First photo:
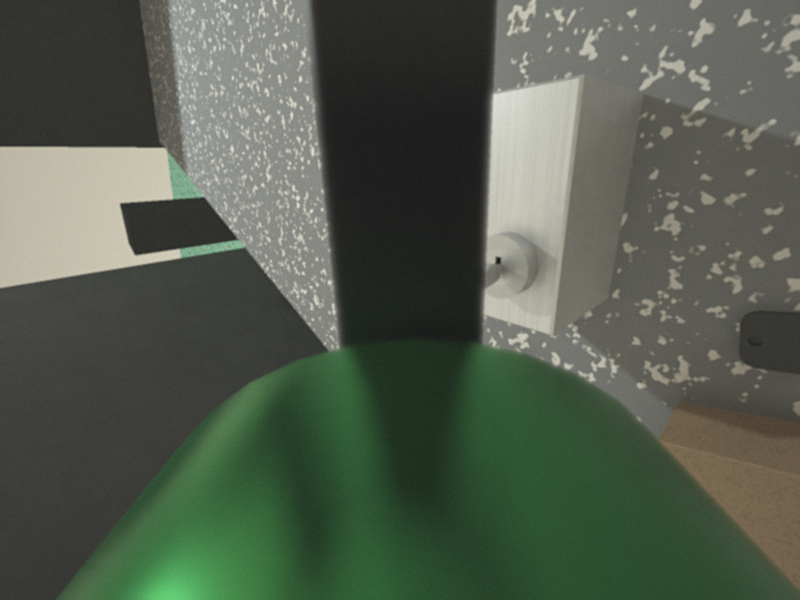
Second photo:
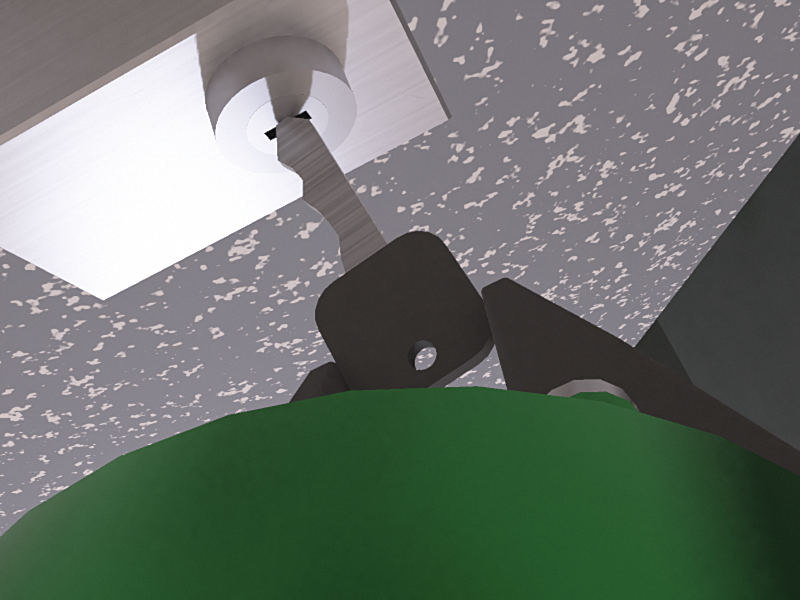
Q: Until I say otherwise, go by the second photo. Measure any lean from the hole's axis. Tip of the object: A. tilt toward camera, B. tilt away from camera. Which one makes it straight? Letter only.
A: A

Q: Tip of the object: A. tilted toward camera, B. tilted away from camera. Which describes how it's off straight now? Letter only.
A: B

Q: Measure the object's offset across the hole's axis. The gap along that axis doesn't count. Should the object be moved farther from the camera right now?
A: Yes

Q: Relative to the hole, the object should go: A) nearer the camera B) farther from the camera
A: B

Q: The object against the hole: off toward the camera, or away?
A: toward the camera

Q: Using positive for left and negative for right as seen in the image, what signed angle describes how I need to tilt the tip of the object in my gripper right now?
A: -9°

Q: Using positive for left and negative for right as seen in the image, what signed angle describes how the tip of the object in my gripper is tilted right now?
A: 9°
